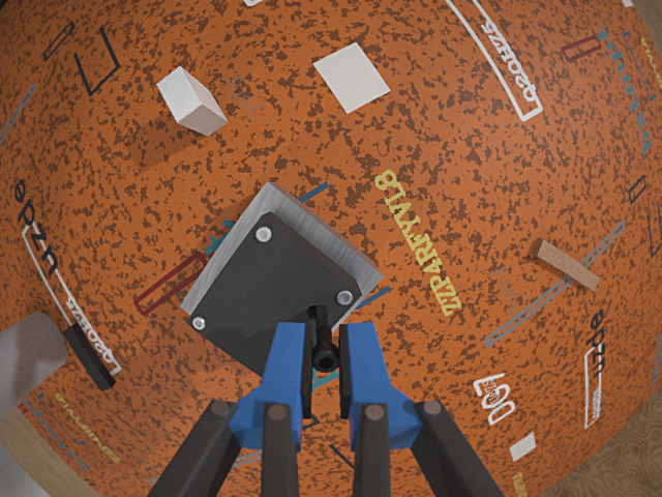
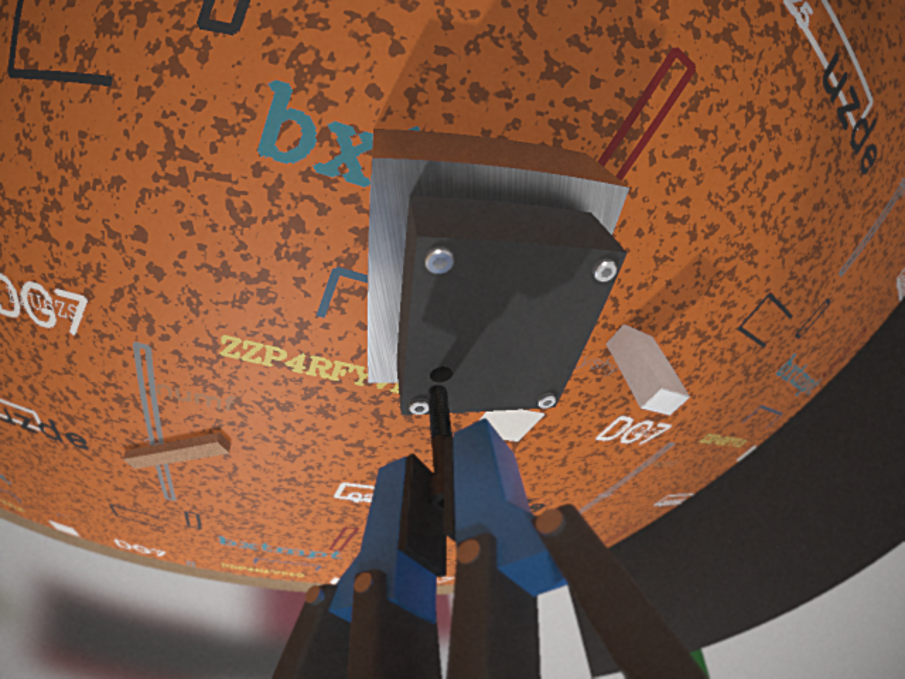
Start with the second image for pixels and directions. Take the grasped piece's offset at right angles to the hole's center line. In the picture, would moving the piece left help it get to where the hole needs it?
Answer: No

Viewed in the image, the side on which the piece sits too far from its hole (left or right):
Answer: Left

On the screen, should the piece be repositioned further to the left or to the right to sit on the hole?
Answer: It should be repositioned further to the right.

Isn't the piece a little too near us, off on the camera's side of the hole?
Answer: No

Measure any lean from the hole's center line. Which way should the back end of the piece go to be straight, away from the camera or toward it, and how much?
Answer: Away from the camera, 4 degrees.

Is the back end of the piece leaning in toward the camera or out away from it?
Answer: toward

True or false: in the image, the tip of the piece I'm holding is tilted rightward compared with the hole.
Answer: True
